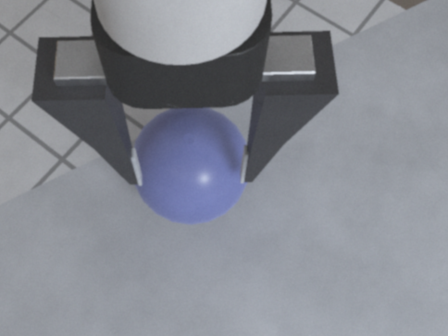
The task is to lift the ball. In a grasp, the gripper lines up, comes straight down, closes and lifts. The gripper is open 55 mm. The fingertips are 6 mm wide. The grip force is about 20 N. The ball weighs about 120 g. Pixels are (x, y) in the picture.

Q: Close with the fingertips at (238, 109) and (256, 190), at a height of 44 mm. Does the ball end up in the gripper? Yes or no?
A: No
